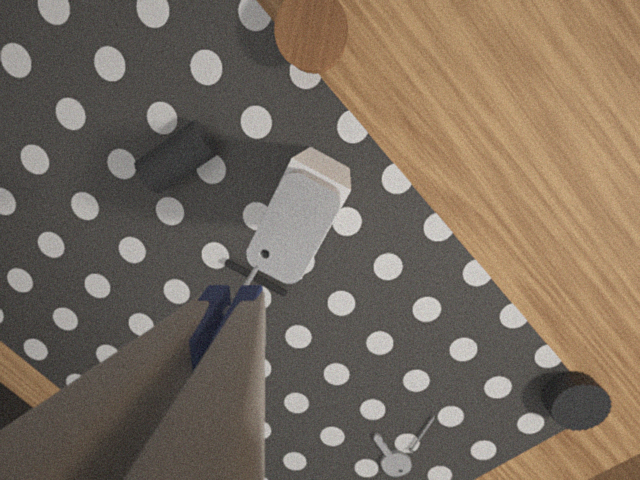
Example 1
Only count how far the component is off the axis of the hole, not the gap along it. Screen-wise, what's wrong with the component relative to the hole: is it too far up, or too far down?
It's too far down on the screen.

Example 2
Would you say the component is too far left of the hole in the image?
Yes

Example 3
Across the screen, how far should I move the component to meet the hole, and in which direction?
1.8 mm to the right
